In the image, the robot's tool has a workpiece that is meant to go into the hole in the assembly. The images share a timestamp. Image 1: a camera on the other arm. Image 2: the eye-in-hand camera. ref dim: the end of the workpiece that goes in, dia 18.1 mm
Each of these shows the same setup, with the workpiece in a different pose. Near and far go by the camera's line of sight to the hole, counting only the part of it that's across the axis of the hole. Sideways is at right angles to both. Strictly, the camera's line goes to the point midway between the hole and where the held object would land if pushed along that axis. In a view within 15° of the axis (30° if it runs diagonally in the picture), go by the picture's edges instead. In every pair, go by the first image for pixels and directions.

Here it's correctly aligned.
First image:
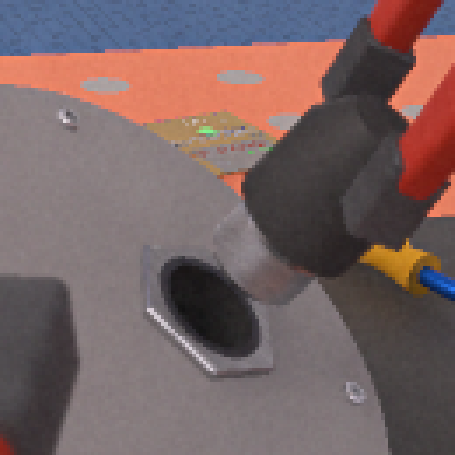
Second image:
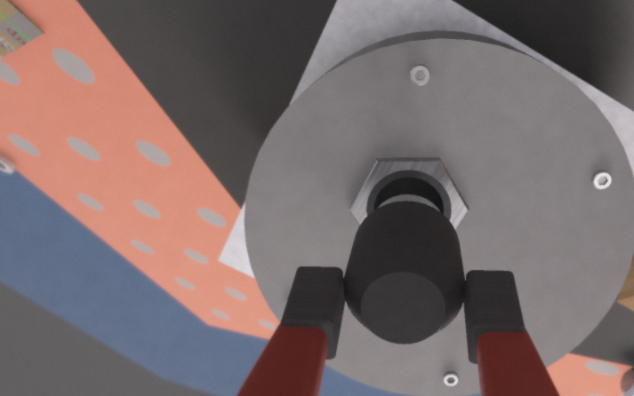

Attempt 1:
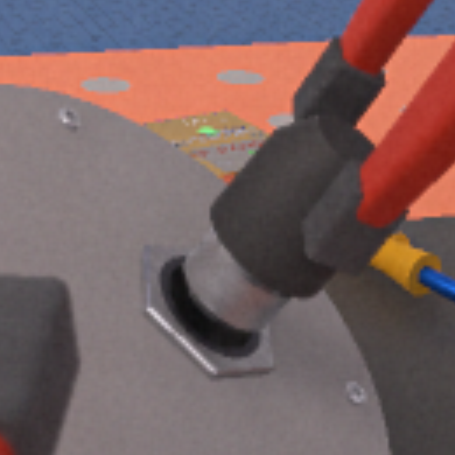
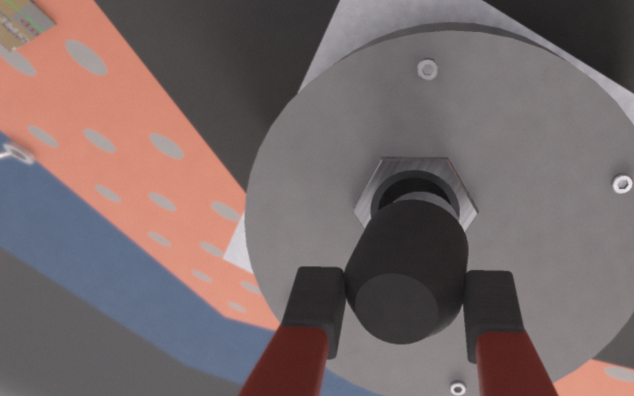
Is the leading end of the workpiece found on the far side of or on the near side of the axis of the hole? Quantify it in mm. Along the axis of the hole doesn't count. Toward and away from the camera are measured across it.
Near side, 2.4 mm
